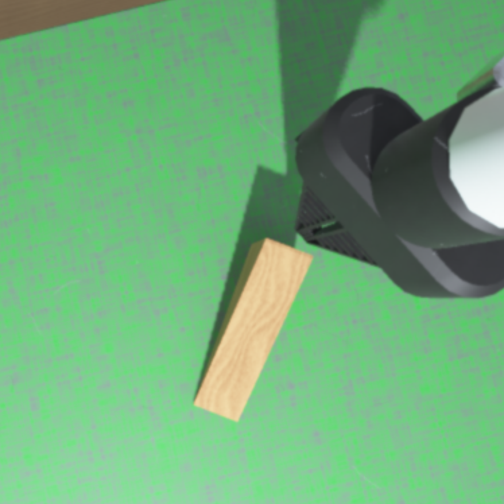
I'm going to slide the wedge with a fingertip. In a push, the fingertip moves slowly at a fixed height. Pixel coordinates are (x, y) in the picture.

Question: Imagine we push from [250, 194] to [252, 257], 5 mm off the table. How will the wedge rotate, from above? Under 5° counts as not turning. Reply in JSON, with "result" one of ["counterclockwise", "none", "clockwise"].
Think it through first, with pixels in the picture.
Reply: In the picture, it goes mostly down.
The center of mass is at [257, 308].
The push's line passes through the center of mass.
Pushing down, through the center of mass, slides it with almost no turn.
Answer: {"result": "none"}
